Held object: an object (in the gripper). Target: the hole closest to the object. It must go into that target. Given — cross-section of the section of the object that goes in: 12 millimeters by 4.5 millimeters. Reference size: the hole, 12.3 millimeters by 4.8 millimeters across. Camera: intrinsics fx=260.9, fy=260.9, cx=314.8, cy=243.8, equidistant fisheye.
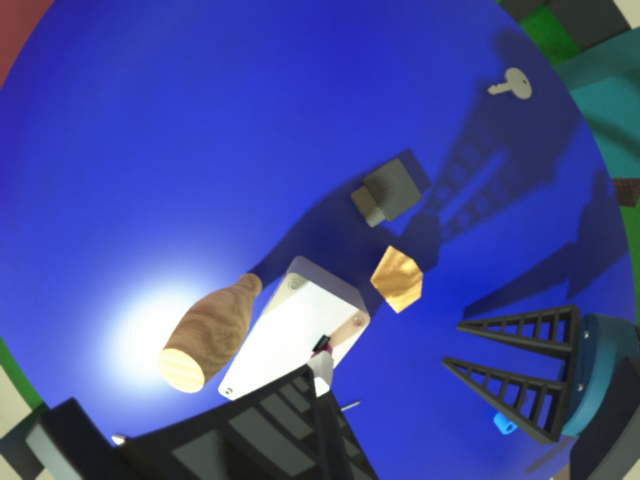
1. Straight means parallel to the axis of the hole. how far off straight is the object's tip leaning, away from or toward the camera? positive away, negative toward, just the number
+8°
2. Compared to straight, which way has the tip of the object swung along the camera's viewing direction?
Away from the camera
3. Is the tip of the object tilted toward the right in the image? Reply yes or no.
yes
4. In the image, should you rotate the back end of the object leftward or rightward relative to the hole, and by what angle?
Rightward, 6°
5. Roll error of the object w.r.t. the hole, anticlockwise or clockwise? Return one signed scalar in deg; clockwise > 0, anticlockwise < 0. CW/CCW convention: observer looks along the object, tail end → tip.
20
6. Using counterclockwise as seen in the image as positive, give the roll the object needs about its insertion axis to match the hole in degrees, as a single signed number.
20
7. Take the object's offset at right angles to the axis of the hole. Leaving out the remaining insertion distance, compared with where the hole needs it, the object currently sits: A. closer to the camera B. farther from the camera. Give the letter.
B
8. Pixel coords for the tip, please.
[321, 352]
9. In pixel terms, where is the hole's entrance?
[321, 344]
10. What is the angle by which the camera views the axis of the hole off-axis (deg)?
31°
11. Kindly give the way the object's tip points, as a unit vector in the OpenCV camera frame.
[0.13, -0.02, 0.99]
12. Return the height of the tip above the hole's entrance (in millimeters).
0.5 mm
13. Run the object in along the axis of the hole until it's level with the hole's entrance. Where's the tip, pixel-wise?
[321, 352]
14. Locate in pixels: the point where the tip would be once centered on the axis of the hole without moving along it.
[321, 345]
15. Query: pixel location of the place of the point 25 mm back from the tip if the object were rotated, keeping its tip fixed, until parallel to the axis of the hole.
[321, 381]
